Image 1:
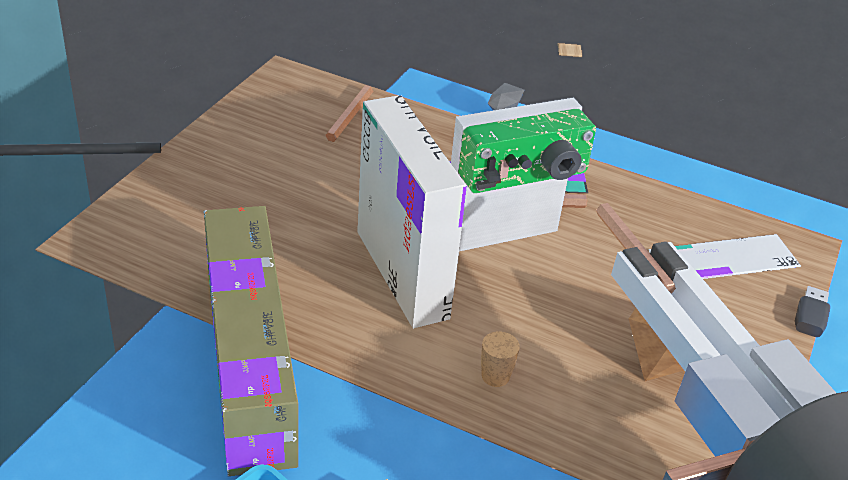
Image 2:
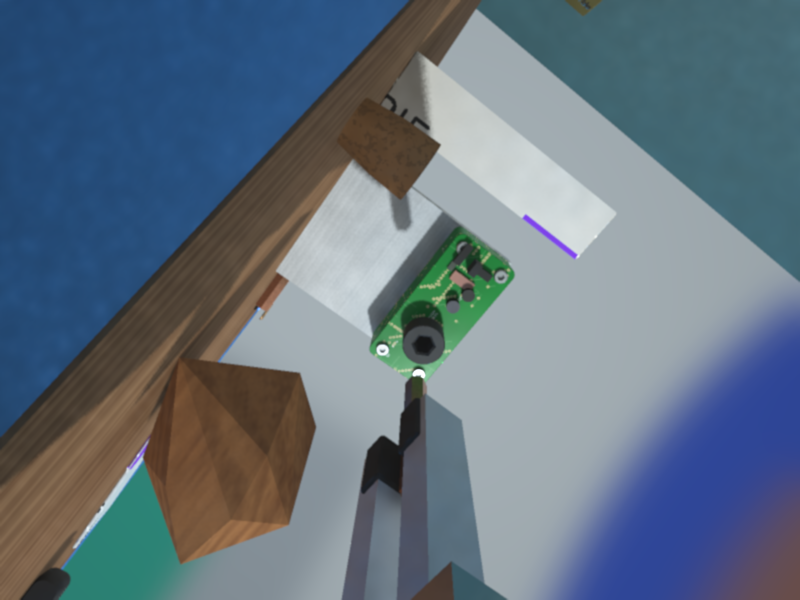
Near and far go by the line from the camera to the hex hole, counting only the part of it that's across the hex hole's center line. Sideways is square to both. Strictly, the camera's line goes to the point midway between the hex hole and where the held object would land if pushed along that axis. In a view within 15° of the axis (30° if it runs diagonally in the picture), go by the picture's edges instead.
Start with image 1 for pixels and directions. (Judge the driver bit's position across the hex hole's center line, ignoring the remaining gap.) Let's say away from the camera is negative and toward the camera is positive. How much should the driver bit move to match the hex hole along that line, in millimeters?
+3 mm
